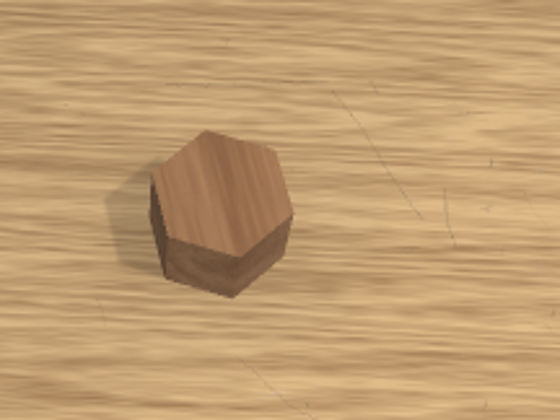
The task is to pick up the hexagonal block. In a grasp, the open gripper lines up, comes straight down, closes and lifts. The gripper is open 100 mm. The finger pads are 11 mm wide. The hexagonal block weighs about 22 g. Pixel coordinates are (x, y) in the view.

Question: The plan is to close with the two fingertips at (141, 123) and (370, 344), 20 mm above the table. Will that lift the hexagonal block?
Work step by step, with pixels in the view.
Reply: Way in: clear.
The fingers overlap it by 10 mm from their tips.
Width at the pads: 38 mm
Once gripped, the pads press on it head-on.
Weight: about 22 g
Center of mass: (219, 215), 2 mm horizontally from the middle of where it's gripped
The pads can hold that.
Answer: Yes
